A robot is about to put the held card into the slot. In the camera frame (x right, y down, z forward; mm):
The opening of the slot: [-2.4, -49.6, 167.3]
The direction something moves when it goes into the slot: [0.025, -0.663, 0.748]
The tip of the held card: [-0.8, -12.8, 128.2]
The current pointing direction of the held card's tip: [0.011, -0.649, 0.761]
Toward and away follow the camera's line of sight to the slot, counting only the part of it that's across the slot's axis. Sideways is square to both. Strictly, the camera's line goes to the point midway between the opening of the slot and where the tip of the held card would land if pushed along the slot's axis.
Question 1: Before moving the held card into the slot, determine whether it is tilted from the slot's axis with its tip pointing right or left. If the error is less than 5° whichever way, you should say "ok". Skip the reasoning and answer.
ok
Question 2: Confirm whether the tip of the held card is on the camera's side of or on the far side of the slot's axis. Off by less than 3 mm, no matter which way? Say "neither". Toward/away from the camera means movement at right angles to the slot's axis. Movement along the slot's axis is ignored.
neither
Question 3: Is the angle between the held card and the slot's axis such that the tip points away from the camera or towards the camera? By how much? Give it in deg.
away, 1°
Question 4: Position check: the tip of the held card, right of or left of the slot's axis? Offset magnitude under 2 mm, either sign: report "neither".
right
